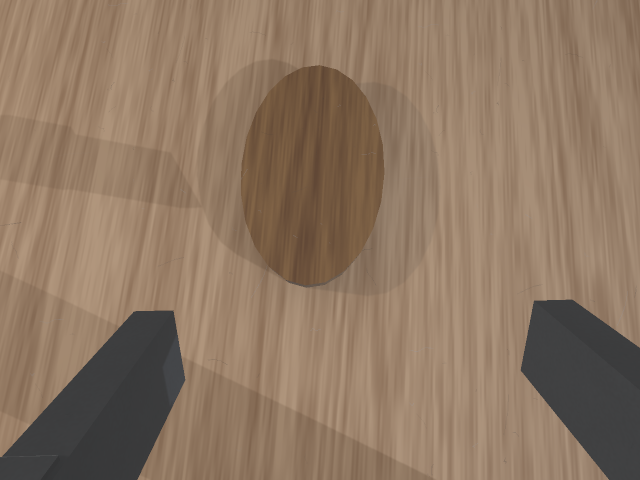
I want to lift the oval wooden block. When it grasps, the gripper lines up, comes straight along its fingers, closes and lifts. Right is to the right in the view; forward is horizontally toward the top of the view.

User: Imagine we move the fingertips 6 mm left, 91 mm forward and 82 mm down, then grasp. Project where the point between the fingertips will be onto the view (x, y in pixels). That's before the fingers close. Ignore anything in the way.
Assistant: (325, 158)

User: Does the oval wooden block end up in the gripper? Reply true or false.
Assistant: true
